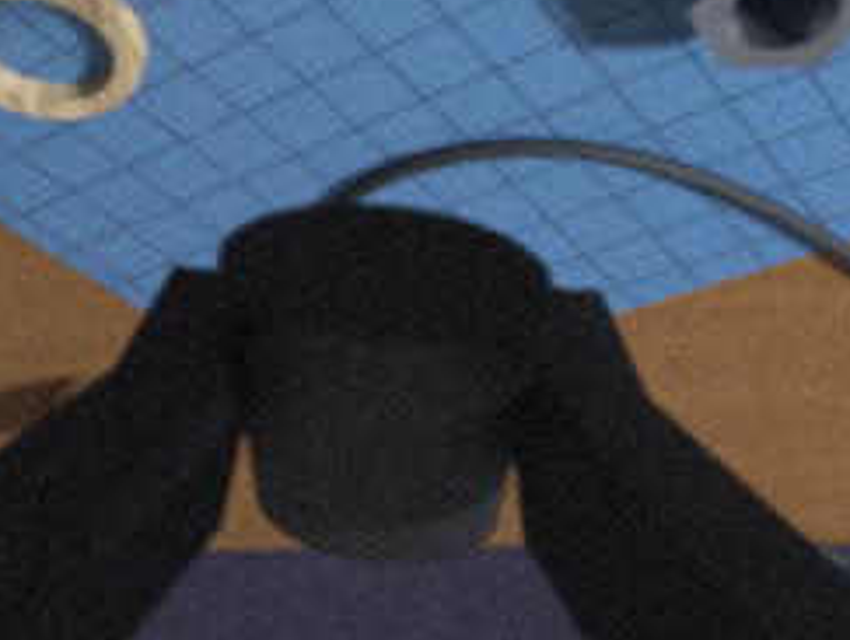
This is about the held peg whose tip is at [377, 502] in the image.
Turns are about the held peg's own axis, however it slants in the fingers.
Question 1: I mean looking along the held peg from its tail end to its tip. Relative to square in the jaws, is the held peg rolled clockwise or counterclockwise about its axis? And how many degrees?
3.5° clockwise
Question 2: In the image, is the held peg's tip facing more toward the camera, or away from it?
Away
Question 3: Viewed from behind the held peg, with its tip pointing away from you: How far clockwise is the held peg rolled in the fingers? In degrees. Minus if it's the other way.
3.5
